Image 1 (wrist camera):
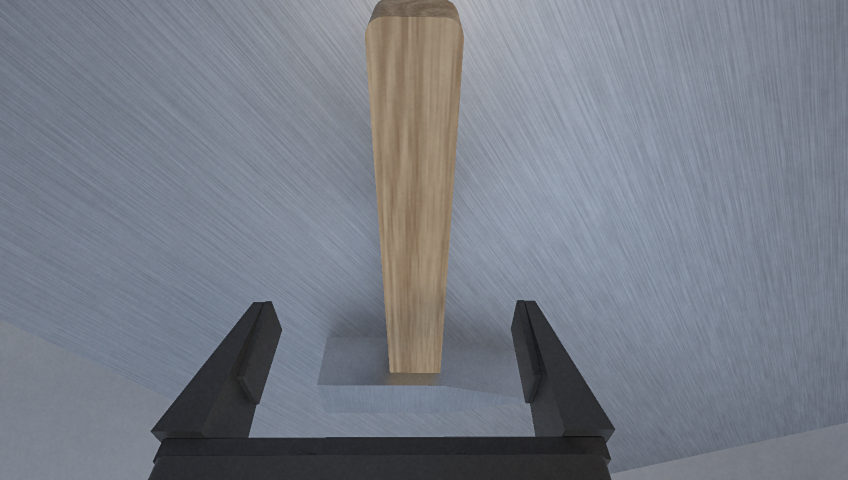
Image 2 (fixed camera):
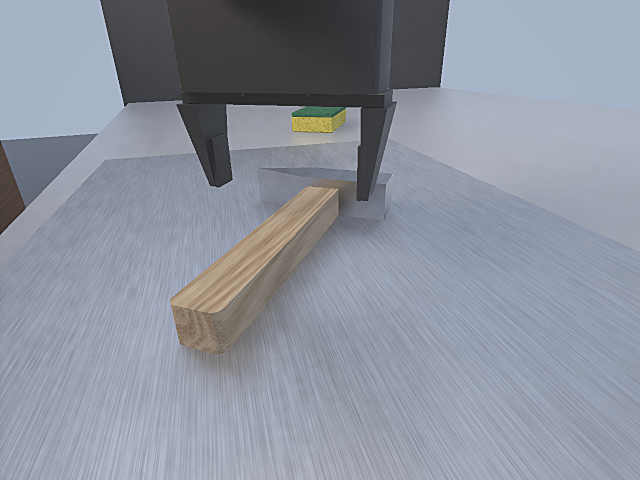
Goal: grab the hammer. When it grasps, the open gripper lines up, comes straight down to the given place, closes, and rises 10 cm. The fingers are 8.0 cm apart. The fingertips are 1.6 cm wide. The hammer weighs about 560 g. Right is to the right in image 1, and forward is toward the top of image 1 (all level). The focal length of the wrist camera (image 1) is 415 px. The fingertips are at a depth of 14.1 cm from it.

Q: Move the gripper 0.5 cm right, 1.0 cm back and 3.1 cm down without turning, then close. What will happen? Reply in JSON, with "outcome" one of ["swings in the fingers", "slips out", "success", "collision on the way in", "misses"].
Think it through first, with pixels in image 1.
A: Open fingertips: (316, 270) and (510, 269)
Their height above the table: 1.2 cm
Way in: clear.
The fingers overlap it by 0.9 cm from their tips.
Width at the pads: 2.4 cm
Once gripped, the pads press on it head-on.
Weight: about 560 g
Center of mass: (408, 366), 6.9 cm horizontally from the middle of where it's gripped
That's more twist than the pads can resist.
Answer: {"outcome": "swings in the fingers"}

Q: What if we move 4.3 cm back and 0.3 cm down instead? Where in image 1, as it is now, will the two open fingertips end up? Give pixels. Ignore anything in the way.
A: (303, 375) and (497, 374)

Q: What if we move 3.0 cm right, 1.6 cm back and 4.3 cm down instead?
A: (378, 262) and (558, 261)
